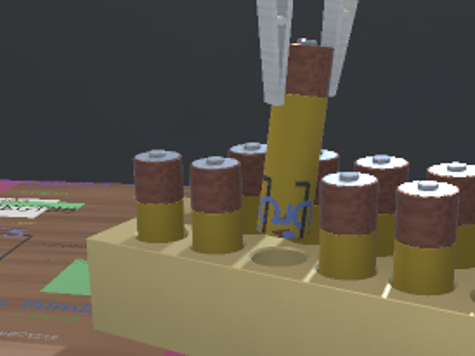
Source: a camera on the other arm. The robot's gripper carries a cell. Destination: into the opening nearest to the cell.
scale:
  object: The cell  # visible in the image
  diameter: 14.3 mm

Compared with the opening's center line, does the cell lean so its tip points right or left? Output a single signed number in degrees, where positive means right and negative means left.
-7
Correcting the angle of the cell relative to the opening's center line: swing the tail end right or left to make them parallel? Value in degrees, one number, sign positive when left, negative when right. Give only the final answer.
7
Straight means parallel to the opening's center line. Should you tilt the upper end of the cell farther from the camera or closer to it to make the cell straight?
closer
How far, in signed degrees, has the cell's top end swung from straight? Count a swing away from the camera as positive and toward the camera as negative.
+7°
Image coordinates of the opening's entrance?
(279, 256)
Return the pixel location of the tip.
(282, 233)
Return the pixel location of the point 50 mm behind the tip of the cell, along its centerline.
(306, 45)
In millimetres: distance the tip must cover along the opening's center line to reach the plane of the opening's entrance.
5.9 mm
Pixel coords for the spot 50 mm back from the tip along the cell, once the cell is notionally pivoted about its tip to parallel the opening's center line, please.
(282, 45)
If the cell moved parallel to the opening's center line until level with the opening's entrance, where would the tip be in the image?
(282, 253)
